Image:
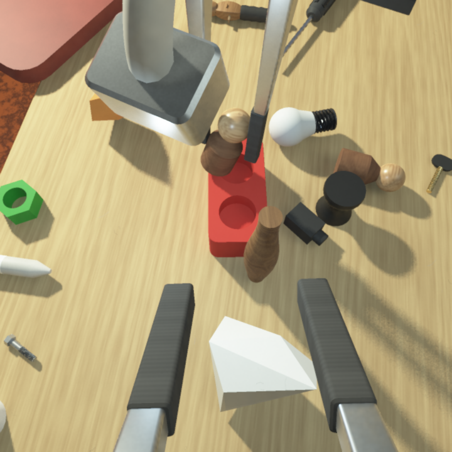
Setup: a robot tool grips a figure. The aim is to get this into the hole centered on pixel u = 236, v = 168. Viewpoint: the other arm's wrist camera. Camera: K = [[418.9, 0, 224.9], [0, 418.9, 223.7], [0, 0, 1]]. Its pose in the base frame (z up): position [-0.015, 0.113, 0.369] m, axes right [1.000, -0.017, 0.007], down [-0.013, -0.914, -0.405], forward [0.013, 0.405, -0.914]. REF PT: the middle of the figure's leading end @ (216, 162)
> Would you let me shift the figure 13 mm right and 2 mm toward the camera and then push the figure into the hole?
Not yet. Swing the figure's back end 17 degrees left and 4 degrees toward the camera, pivoting on its leading end. Then make that move, and slide it straight in.
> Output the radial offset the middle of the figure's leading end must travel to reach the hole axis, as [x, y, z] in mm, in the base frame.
[13.0, -2.4, 0.0]
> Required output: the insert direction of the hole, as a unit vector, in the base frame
[0.00, 0.00, -1.00]
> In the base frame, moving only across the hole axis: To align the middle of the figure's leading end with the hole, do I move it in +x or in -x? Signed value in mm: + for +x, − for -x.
13
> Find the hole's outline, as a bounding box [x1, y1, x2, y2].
[218, 152, 253, 183]
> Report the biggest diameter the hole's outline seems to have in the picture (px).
36 px
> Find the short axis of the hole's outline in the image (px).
31 px
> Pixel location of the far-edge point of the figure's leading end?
(216, 149)
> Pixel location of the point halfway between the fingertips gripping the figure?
(226, 147)
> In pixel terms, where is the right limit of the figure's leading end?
(232, 165)
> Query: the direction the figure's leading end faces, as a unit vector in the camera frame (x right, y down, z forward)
[-0.30, 0.44, 0.85]
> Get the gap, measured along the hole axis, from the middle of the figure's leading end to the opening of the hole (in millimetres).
3 mm
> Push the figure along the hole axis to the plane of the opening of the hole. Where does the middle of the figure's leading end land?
(216, 165)
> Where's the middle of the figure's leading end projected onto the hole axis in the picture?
(236, 165)
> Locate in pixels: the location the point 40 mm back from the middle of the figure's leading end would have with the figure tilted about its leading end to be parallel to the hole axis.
(215, 125)
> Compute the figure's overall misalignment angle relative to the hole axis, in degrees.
17 degrees
